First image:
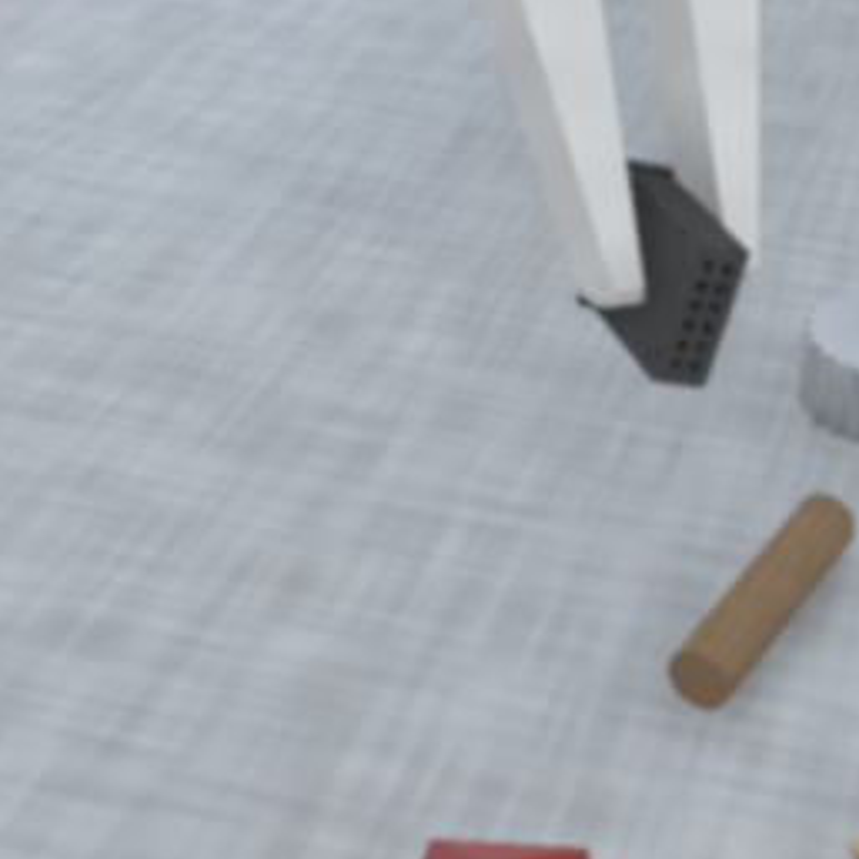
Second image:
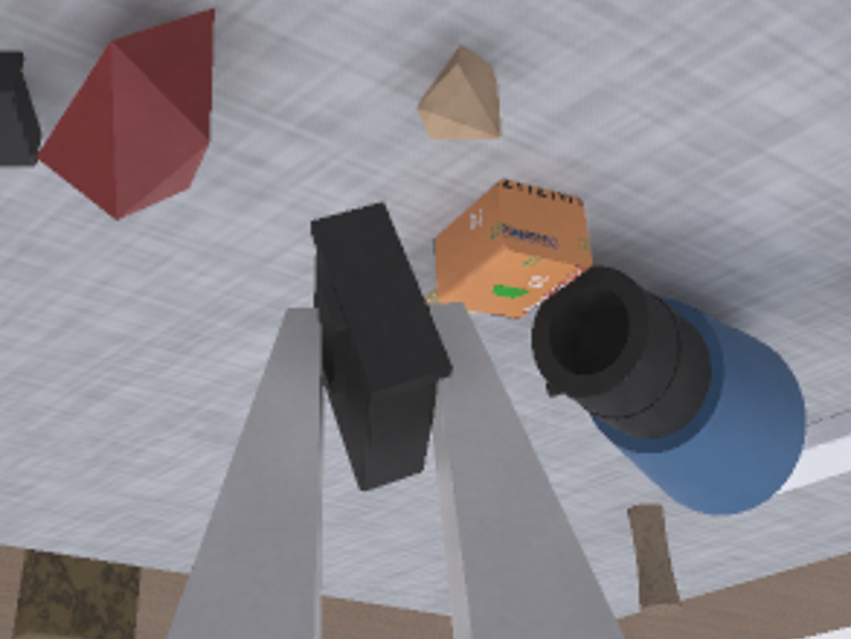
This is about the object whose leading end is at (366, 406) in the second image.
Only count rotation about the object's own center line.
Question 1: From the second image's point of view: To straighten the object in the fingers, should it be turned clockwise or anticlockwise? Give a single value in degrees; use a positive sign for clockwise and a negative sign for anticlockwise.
+17.4
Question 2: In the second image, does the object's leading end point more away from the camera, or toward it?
Away
